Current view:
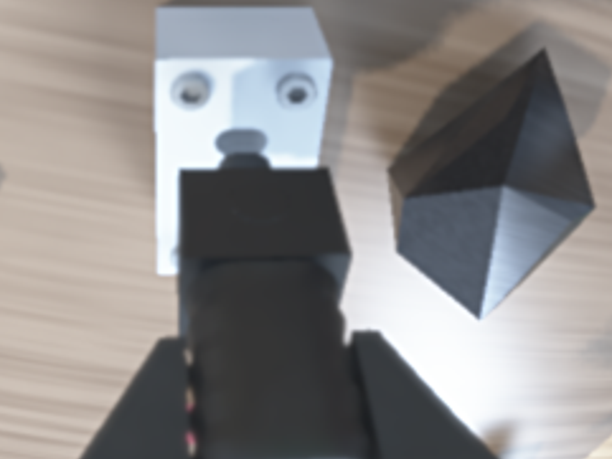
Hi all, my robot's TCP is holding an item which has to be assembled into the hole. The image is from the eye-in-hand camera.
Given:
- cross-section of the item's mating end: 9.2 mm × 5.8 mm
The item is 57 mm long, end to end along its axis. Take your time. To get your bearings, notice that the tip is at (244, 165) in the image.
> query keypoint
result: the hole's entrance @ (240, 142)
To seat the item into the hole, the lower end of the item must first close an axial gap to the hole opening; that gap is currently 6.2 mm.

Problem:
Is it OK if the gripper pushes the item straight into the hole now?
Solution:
Yes. It's lined up and straight, so slide it straight in.

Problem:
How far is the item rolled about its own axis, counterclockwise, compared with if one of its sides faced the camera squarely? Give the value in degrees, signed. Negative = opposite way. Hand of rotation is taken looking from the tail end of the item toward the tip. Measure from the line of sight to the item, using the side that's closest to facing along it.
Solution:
-10

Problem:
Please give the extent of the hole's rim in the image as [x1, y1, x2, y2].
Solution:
[213, 128, 267, 156]

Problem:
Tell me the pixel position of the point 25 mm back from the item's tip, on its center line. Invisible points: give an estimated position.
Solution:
(259, 279)

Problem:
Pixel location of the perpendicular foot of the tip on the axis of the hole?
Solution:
(244, 165)

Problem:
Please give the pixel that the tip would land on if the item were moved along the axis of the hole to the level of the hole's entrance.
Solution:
(241, 142)
